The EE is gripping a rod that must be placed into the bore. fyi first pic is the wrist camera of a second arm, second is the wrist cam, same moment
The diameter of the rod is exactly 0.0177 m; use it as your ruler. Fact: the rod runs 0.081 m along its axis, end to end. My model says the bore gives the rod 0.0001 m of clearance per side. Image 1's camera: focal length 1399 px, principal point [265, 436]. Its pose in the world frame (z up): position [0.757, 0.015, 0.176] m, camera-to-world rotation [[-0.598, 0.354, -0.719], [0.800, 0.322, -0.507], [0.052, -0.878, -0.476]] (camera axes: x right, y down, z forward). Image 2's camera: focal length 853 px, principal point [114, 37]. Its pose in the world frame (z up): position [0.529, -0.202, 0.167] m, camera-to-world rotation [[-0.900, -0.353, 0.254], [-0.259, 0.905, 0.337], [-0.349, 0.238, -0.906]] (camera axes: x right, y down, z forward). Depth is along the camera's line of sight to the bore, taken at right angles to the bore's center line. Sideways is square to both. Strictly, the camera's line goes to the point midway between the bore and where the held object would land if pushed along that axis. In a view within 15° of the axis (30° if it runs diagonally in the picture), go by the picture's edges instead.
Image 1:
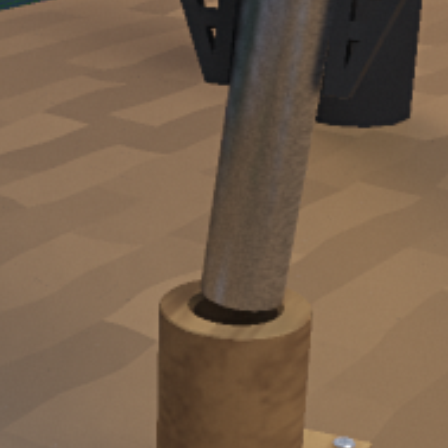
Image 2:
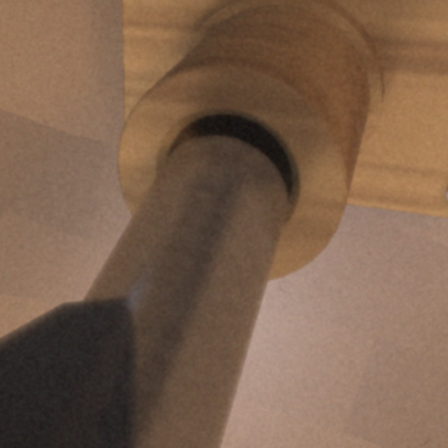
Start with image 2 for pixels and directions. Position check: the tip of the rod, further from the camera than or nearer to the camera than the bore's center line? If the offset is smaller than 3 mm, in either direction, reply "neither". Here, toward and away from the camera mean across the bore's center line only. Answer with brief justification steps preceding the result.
Image 2: tip at [221, 194], bore at [225, 178]
Image 1: tip at [242, 292], bore at [236, 305]
Let g be the gap along the axis, d the offset away from image 2's camera, and s the offset to the right in image 2
s ≈ 0.7 mm
In image 2 it looks 2.2 mm out along the axis: 0.45 g + 0.89 d - 0.01 s = 2.2
In image 1 it looks 2.8 mm out along the axis: 0.92 g - 0.28 d + 0.27 s = 2.8
Solving: g = 3.1 mm, d = 0.9 mm
Answer: neither
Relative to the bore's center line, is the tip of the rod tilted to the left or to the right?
left
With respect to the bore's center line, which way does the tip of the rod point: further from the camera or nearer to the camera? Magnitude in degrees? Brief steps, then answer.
If it were straight, the rod would be seen about 28° from end-on
It's seen about 33° from end-on
Its back end leans 33 - 28 = 5° further from the camera, so its tip points nearer to the camera
Answer: 5° nearer
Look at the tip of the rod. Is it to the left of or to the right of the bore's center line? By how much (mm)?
0.7 mm right
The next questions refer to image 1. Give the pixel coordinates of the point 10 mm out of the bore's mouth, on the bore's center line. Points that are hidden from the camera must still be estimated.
[238, 261]
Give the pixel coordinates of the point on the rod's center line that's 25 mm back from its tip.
[260, 179]
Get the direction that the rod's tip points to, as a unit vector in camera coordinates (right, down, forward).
[-0.15, 0.86, 0.48]
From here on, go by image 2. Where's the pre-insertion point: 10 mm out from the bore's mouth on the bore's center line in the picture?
[207, 208]
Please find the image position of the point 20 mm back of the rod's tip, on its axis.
[184, 281]
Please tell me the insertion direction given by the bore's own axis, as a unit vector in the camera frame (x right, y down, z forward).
[0.35, -0.24, 0.91]
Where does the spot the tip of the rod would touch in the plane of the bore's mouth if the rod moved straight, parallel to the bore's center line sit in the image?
[227, 185]
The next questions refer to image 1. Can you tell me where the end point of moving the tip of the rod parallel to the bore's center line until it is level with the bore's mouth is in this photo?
[241, 306]
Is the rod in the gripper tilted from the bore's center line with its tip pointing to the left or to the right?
left
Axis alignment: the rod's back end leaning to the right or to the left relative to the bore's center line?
right
